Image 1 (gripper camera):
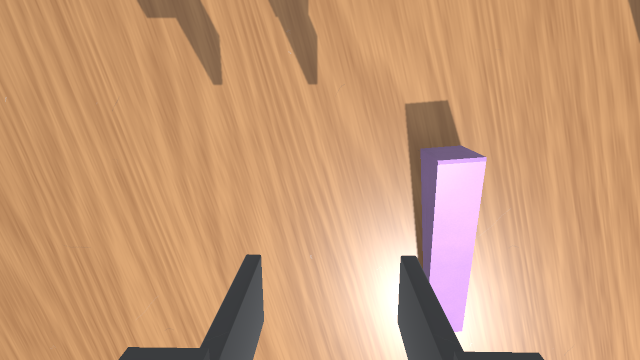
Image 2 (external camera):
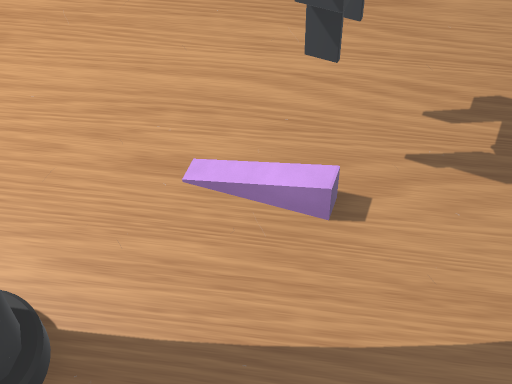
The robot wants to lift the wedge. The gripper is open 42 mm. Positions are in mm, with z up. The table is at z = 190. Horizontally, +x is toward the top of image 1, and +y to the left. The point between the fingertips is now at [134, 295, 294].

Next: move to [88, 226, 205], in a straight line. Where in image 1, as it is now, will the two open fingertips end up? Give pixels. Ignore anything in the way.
[416, 282] and [491, 283]

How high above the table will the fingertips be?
15 mm

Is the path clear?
Yes

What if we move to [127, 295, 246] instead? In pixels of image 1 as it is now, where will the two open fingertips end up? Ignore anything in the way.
[282, 247] and [378, 248]

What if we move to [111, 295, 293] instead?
[266, 349] and [394, 351]

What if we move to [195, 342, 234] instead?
[172, 87] and [269, 86]

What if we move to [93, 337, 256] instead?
[185, 327] and [281, 328]

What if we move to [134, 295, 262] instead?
[277, 246] and [384, 246]

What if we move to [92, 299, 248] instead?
[275, 321] and [368, 322]

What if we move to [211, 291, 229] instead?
[291, 48] and [390, 47]

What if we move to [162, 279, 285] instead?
[315, 194] and [449, 194]
